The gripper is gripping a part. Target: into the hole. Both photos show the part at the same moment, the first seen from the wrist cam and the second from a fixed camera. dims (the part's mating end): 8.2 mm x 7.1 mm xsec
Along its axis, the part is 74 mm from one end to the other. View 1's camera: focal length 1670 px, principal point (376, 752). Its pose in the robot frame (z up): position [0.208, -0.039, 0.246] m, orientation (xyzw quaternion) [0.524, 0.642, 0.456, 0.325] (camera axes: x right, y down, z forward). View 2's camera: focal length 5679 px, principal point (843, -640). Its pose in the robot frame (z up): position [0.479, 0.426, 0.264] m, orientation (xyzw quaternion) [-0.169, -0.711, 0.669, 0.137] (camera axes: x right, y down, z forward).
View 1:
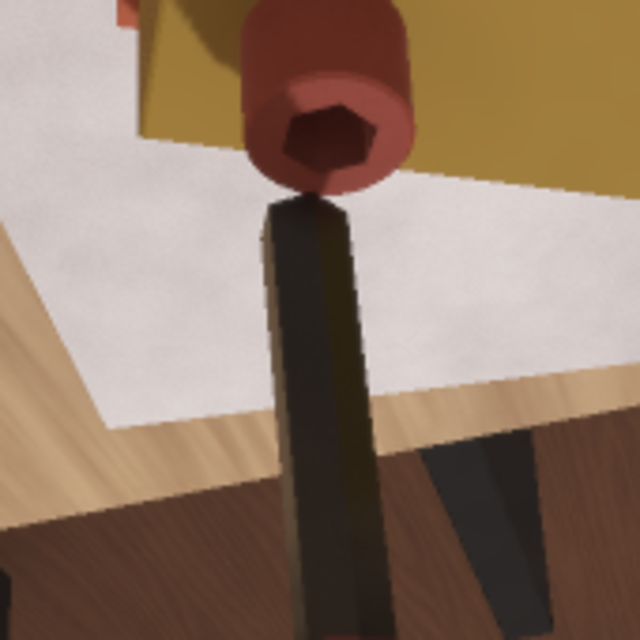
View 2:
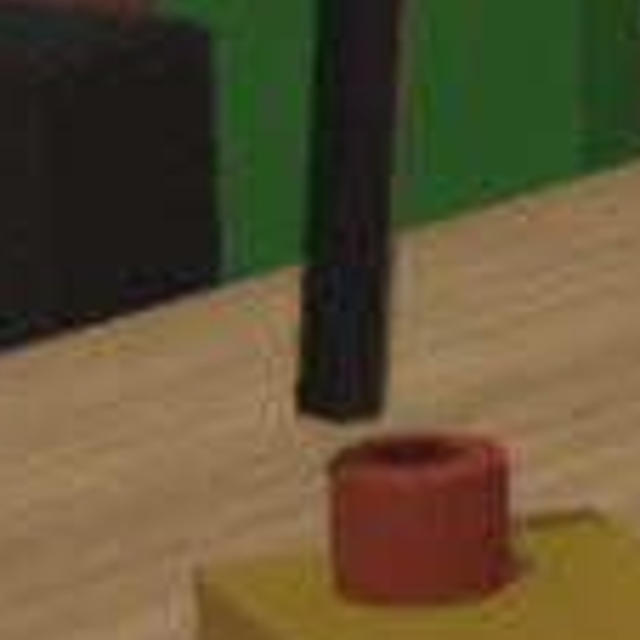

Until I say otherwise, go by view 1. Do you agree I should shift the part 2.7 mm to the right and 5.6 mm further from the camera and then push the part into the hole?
Not yet. That move goes the wrong way. Tilt the part's rear end 2.0 degrees to the left and 4.8 degrees further from the camera, pivoting on its tip. Shift the part 2.7 mm to the right and 5.6 mm nearer to the camera. Then guide it straight in.
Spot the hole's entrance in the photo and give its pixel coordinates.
(329, 140)
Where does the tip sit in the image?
(303, 221)
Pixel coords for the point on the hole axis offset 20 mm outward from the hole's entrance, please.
(341, 332)
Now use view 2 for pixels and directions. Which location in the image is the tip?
(341, 414)
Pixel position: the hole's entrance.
(417, 454)
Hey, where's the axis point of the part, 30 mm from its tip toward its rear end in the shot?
(359, 53)
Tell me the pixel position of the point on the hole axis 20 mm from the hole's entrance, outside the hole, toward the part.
(408, 215)
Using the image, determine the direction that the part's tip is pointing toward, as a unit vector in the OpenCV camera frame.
[-0.06, 1.00, 0.04]
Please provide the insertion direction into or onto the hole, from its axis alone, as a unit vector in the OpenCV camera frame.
[0.03, 1.00, 0.07]
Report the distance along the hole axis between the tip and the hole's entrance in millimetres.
3.9 mm
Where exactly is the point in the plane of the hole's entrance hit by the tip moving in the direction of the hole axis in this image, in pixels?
(342, 461)
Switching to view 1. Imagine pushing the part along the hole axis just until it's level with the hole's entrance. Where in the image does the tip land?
(301, 185)
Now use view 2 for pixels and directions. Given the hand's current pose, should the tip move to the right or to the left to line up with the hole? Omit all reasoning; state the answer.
Right
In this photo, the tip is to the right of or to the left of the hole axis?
Left
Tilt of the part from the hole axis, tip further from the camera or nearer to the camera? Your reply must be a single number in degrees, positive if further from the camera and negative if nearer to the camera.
-1.0
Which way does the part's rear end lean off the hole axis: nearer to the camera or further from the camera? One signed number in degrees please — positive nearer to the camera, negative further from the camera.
-1.0
